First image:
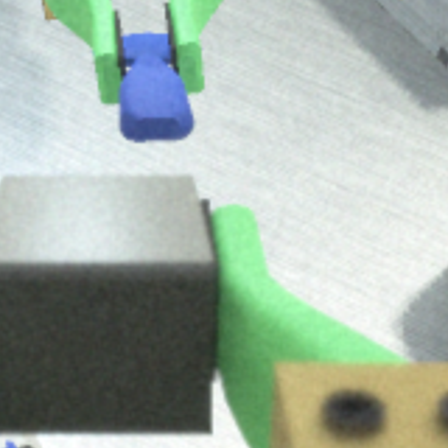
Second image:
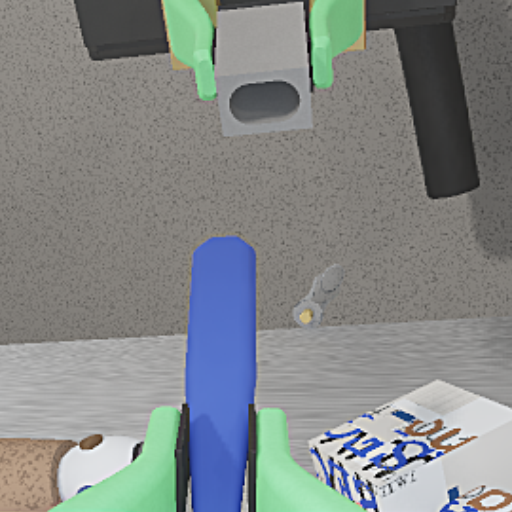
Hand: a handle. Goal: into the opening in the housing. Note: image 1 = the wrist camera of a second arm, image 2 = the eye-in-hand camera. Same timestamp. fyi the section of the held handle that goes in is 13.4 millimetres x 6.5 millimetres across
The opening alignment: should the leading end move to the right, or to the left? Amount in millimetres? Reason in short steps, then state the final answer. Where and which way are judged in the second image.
Leading end at (224, 243), opening at (264, 103)
Gap along the axis ≈ 59.1 mm
Pushed straight in, it lands at (228, 97)
Its miss has a component of 35.9 px to the left
Scale that way ≈ 3.84 px/mm
Offset = 35.9 / 3.84 = 9.3 mm
So: right, 9.3 mm
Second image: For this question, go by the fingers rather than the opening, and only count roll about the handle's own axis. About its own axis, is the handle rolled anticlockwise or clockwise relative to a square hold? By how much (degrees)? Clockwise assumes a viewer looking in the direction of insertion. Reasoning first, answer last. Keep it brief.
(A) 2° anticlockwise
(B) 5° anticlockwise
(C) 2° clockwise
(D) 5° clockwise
Across its leading end, its midline runs from (205, 245) to (243, 242)
Square in the fingers, that would run from (205, 243) to (243, 244)
So it's rolled about 5° anticlockwise
So: B
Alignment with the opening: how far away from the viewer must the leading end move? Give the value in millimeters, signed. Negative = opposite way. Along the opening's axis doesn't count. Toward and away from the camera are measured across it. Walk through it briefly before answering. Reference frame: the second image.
The second image: leading end at (224, 243), opening at (264, 103)
The first image: leading end at (157, 128), opening at (98, 240)
Let g be the gap along the axis, d the offset away from the second image's camera, and s the offset to the right in the second image
s ≈ -9.4 mm
In the second image it looks 28.0 mm out along the axis: 0.5 g + 0.86 d + 0.03 s = 28.0
In the first image it looks 20.1 mm out along the axis: 0.29 g - 0.94 d - 0.18 s = 20.1
Solving: g = 59.0 mm, d = -1.4 mm
So: 1.4
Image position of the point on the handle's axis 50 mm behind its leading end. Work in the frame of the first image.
(150, 81)
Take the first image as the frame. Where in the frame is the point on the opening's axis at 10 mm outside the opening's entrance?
(99, 219)
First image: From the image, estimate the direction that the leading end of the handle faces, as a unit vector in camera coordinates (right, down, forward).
[0.00, 0.28, -0.96]
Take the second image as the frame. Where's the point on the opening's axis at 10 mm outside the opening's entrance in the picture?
(265, 124)
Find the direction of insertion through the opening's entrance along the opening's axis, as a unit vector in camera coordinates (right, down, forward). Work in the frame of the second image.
[0.00, -0.77, 0.63]
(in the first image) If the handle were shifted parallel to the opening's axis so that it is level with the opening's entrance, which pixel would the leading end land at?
(169, 221)
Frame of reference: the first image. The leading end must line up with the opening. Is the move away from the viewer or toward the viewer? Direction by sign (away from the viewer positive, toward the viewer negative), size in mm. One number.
2.3
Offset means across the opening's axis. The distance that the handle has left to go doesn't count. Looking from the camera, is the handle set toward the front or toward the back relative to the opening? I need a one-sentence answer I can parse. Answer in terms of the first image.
It is set toward the front.
